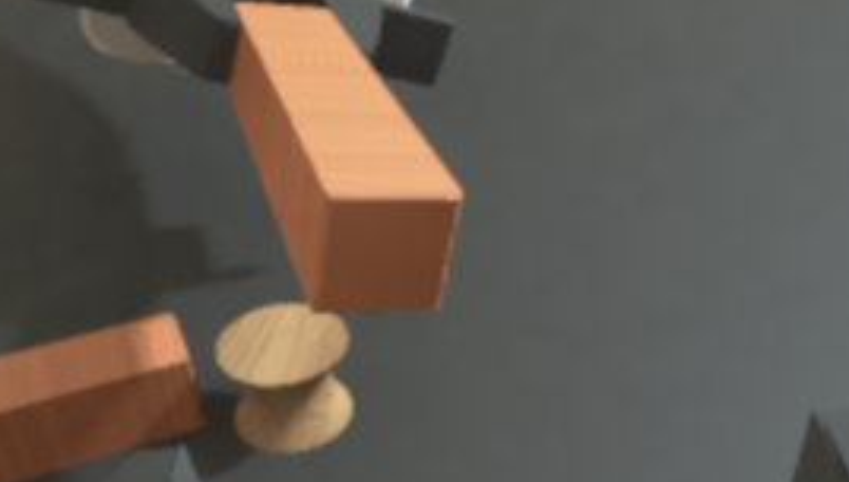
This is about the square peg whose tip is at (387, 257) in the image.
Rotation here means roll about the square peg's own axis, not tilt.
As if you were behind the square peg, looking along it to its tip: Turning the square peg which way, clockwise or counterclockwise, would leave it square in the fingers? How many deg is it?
Counterclockwise, 9 degrees

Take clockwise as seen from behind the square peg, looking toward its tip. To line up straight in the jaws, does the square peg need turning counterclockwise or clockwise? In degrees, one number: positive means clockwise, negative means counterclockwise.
-9

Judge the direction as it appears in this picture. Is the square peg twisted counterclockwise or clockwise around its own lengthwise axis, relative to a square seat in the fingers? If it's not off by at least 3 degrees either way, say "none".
Counterclockwise
